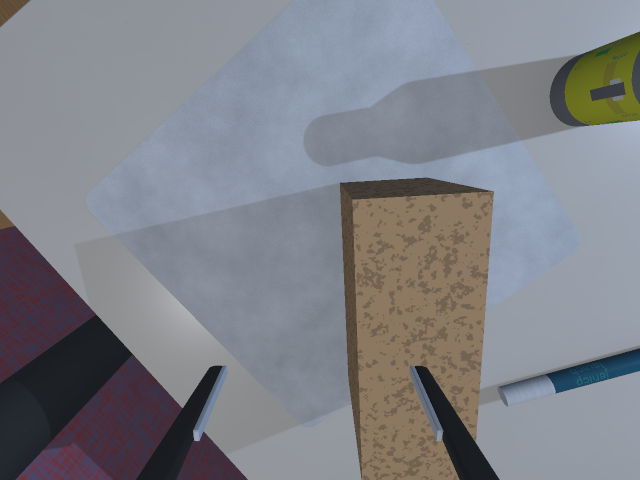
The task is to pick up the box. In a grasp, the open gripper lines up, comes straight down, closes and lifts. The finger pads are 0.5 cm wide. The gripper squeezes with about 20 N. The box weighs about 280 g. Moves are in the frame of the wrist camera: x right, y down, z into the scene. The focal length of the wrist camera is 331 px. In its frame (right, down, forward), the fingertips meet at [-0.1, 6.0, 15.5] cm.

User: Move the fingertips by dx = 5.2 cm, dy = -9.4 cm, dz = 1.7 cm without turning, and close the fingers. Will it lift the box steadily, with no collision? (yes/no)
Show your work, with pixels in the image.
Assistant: Open fingertips: [336, 175] and [500, 175]
Their height above the table: 7.8 cm
Way in: clear.
Between the pads: nothing. They close 0.4 cm to the side of it.
Answer: no
